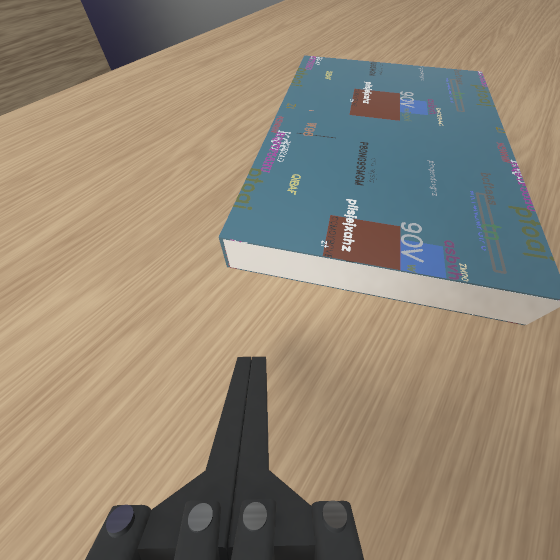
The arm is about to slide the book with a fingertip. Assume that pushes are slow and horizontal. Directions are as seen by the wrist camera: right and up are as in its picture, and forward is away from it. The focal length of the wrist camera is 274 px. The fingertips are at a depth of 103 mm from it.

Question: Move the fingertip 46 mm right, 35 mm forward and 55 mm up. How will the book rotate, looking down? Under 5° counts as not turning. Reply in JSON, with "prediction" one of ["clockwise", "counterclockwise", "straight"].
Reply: {"prediction": "straight"}

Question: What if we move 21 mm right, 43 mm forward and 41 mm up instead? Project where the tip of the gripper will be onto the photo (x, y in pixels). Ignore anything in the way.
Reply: (300, 264)

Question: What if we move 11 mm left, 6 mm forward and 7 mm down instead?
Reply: (225, 382)

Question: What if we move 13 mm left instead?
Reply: (217, 368)
